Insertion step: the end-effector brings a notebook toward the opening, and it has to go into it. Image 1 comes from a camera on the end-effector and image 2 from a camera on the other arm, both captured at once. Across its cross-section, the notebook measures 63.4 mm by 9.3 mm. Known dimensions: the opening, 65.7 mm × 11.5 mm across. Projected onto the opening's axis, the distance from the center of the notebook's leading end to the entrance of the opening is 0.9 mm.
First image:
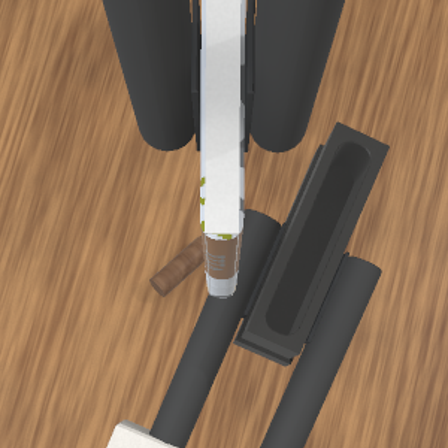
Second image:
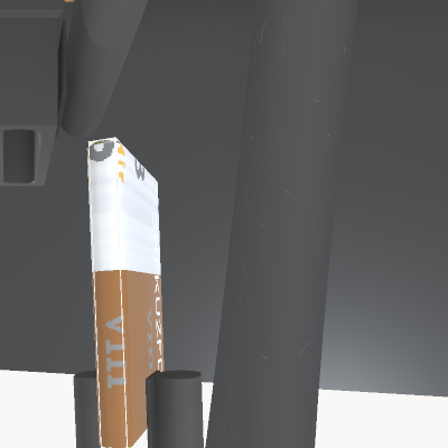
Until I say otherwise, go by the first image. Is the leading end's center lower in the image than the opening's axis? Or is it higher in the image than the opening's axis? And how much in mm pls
12 mm higher

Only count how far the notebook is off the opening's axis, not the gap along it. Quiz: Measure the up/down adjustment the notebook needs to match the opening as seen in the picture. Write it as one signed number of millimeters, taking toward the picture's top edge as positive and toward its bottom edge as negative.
-12 mm

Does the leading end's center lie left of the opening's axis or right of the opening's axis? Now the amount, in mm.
31 mm left

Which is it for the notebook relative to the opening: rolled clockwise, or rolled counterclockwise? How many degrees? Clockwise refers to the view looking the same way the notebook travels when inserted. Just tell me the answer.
23° counterclockwise

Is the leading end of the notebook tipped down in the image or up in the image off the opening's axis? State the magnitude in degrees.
1° down
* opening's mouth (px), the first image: (318, 238)
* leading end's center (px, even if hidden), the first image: (222, 198)
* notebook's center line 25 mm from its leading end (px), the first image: (222, 173)
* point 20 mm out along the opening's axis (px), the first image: (330, 224)
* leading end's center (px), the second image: (127, 163)
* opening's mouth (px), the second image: (18, 161)
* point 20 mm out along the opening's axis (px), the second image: (18, 226)
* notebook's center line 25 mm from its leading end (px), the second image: (130, 245)
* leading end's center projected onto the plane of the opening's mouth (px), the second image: (127, 160)
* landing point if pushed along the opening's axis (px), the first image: (222, 199)

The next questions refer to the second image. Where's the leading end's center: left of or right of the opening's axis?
right
